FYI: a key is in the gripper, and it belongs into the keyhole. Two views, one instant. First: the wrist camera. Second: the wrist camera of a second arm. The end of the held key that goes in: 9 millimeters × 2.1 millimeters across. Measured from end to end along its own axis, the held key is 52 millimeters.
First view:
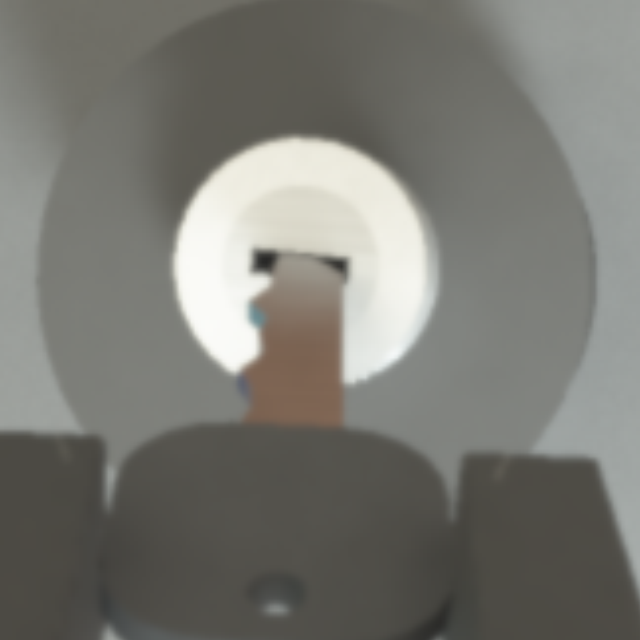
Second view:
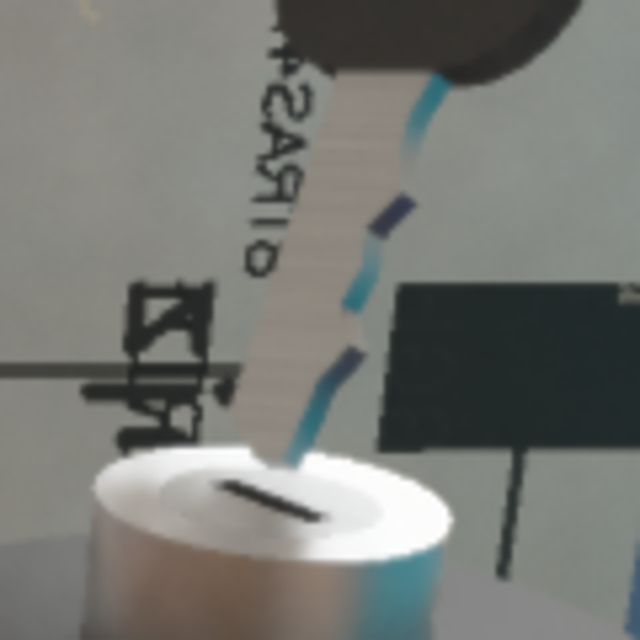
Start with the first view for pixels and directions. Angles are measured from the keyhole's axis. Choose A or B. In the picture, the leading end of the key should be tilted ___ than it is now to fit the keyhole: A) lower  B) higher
A

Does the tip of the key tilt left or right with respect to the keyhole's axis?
left

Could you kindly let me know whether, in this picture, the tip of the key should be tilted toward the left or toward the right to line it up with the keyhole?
The tip should be tilted toward the right.

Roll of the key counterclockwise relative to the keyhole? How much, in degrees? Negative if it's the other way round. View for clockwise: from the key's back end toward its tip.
0

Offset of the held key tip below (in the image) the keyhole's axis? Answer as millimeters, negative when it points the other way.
0.0
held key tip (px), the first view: [294, 265]
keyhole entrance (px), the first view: [299, 265]
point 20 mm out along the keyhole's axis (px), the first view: [253, 262]
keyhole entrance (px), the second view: [271, 501]
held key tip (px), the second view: [275, 464]
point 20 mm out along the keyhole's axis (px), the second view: [305, 203]
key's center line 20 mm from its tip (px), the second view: [365, 181]
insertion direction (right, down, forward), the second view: [-0.07, 0.90, 0.42]
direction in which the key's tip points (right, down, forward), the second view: [-0.30, 0.95, -0.07]
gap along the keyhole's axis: 2.5 mm
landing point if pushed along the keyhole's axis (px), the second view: [271, 501]
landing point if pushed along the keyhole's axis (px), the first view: [299, 265]
